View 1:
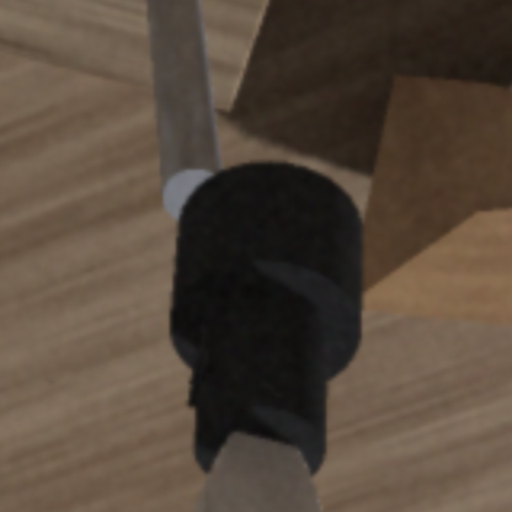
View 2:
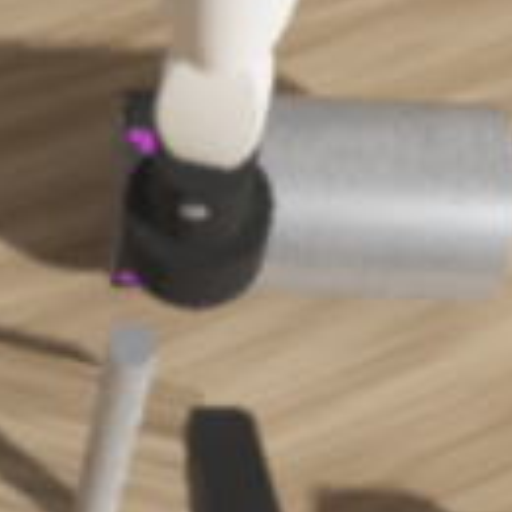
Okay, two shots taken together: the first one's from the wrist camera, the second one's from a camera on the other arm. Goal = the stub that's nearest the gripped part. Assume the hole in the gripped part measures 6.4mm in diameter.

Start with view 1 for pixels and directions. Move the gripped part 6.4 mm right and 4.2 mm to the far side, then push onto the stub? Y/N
No. That move goes the wrong way. Swing the gripped part's rear end 8 degrees right and 10 degrees to the near side, pivoting on its leading end. Move the gripped part 6.4 mm left and 4.2 mm to the far side. Then push it straight on.
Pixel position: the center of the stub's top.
[194, 196]
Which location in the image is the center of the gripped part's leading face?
[270, 230]
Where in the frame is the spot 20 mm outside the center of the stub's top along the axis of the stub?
[207, 325]
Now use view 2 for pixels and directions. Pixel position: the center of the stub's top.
[132, 344]
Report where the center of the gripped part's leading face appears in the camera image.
[193, 245]
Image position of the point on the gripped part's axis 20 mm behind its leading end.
[203, 168]
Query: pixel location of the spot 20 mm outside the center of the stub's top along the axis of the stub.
[154, 251]
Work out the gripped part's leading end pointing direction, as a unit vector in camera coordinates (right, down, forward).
[0.10, 0.40, 0.91]
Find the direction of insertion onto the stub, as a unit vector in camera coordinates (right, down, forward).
[-0.01, 0.57, 0.82]
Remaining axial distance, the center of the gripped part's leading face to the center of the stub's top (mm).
13.5 mm
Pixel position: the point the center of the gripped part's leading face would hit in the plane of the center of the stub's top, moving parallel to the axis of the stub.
[176, 308]
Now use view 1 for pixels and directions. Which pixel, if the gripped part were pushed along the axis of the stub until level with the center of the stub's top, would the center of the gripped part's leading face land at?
[257, 147]
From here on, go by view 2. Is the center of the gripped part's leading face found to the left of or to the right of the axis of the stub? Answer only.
Right
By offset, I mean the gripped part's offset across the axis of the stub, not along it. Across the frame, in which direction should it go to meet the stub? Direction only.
left
